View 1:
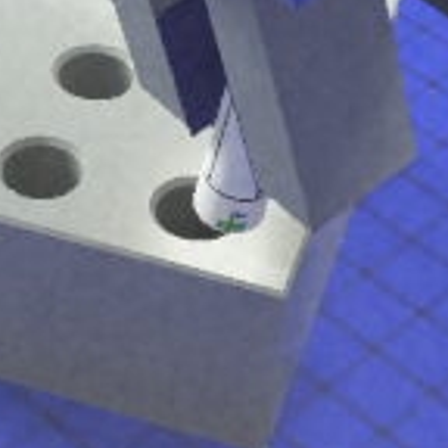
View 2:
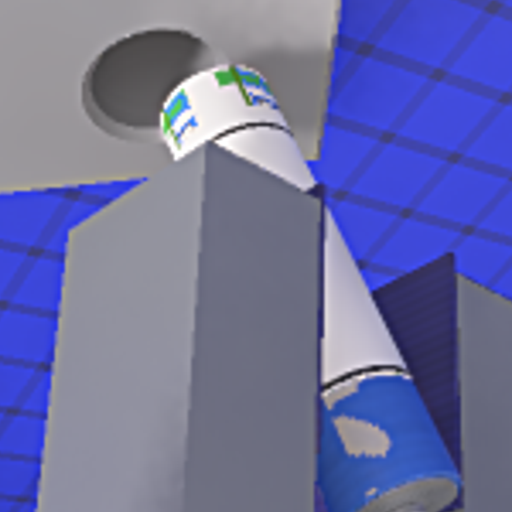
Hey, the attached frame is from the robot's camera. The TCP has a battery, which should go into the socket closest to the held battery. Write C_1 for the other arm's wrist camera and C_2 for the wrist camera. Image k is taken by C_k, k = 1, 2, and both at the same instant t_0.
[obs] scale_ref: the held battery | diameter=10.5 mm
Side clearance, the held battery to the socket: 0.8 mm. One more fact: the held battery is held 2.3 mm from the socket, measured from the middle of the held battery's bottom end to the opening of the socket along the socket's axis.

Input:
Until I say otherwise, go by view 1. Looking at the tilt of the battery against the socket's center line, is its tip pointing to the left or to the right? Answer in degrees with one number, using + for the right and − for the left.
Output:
-8
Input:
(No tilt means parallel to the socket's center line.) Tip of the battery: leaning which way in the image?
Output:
Left
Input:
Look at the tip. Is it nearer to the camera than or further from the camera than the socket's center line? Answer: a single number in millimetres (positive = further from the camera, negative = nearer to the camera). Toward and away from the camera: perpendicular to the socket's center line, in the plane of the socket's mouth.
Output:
-1.6
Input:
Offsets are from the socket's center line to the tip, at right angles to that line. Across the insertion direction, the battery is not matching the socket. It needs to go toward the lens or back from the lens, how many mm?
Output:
Back from the lens, 1.6 mm.
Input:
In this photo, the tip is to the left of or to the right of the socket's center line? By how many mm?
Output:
4.6 mm right
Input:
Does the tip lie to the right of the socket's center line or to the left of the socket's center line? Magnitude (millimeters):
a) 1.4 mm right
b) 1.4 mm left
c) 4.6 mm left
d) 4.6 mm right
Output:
d
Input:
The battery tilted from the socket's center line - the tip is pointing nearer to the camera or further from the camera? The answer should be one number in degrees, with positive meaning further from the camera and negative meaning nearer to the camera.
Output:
6
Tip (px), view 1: (228, 206)
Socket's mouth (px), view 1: (197, 207)
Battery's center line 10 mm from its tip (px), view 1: (243, 161)
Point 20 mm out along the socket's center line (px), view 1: (206, 102)
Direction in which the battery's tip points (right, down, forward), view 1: [-0.17, 0.72, 0.67]
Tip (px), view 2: (213, 104)
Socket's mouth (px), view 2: (157, 88)
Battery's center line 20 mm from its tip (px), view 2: (291, 272)
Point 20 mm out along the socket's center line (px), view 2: (197, 250)
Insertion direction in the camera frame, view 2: [-0.23, -0.79, 0.58]
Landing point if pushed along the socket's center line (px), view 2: (209, 87)
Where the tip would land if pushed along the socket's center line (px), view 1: (227, 218)
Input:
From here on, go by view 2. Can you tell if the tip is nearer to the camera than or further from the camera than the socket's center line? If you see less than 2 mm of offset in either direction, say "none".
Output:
none
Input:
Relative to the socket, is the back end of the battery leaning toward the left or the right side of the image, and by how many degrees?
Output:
Toward the right side, 8 degrees
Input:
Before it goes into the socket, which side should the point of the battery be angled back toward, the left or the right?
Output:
It should be angled back toward the right.
